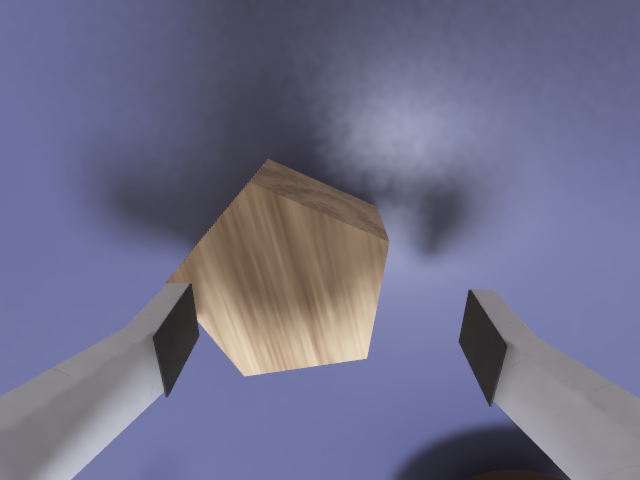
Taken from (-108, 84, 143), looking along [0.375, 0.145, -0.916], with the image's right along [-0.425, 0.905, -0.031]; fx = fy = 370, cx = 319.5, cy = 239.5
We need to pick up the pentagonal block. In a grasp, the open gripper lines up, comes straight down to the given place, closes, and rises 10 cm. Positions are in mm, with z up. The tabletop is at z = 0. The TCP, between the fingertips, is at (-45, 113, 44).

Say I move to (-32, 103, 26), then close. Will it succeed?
Yes

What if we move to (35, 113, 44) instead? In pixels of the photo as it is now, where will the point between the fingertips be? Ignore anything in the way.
(242, 461)

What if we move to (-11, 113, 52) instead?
(284, 403)

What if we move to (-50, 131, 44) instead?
(384, 323)

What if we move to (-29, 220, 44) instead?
(564, 449)

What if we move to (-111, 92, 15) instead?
(360, 80)

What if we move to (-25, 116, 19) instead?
(315, 318)

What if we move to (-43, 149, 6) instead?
(402, 296)
